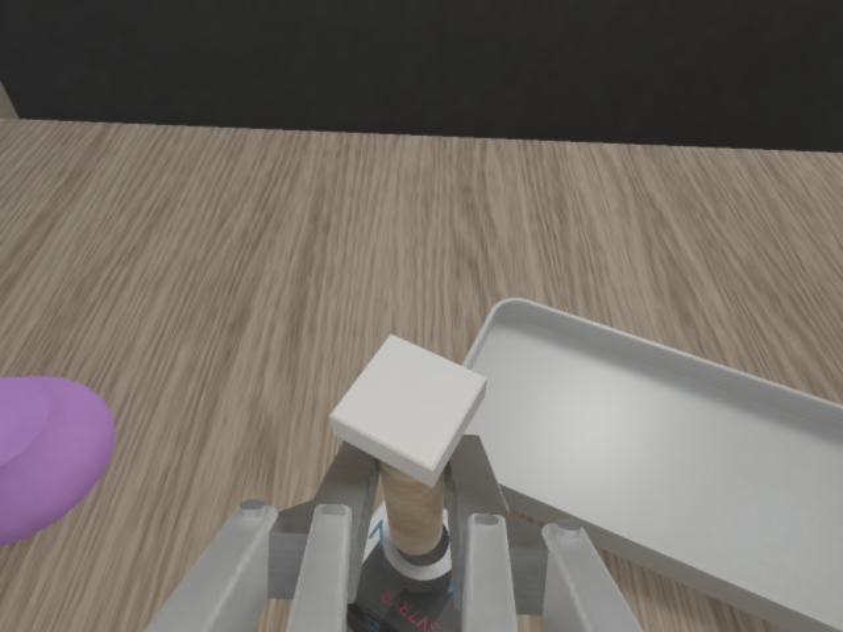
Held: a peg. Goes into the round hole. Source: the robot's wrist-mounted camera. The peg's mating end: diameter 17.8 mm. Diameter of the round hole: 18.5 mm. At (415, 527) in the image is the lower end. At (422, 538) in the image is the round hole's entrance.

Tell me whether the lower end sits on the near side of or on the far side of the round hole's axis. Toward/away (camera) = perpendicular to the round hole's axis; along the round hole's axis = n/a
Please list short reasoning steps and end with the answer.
Lower end at (415, 527), round hole at (422, 538)
Gap along the axis ≈ 6.5 mm
Pushed straight in, it lands at (415, 535)
Its miss has a component of 2.5 px to the far side
Scale that way ≈ 2.9 px/mm
Offset = 2.5 / 2.9 = 0.9 mm
So: Far side

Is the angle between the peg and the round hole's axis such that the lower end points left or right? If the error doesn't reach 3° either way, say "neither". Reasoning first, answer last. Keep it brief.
Lower end at (415, 527)
50 mm back along its center line: (412, 463)
If it were straight, that would be at (421, 451)
The difference has a component of 7.8 px left
At about 3.7 px/mm, that's 7.8 / 3.7 = 2.1 mm
Its rear end leans asin(2.1 / 50) = 2° that way, so its lower end points right
So: neither

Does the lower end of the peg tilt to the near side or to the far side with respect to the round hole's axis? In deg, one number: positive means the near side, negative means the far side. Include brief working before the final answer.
If it were straight, the peg would be seen about 23° from end-on
It's seen about 19° from end-on
Its rear end leans 23 - 19 = 4° to the near side, so its lower end points to the far side
So: -4
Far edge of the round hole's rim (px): (424, 512)
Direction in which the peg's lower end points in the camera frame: [0.02, 0.63, 0.77]
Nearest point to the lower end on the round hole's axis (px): (423, 530)
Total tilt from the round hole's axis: 5°
